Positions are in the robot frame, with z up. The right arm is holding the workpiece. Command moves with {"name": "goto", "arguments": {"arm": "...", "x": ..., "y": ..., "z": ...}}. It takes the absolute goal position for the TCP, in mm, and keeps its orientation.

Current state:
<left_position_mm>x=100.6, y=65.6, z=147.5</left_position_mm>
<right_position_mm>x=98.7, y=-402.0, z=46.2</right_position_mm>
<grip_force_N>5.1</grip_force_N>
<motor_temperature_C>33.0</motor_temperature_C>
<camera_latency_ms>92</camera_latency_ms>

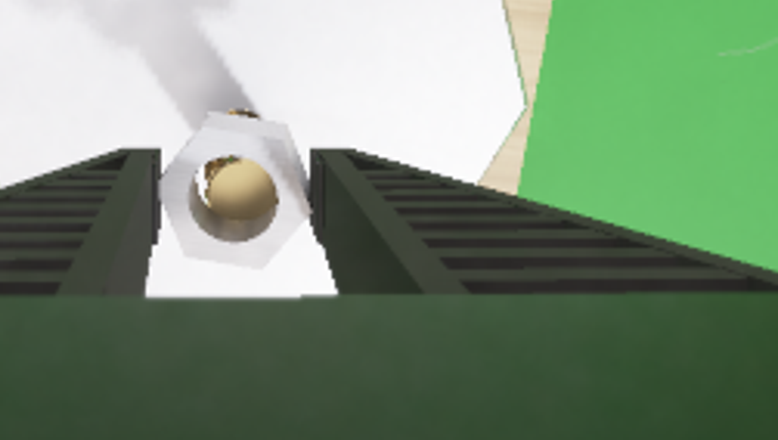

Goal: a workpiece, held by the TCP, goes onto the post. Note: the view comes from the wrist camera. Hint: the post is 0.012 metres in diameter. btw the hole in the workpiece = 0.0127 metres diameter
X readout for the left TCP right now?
100.6
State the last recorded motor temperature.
33.0 C
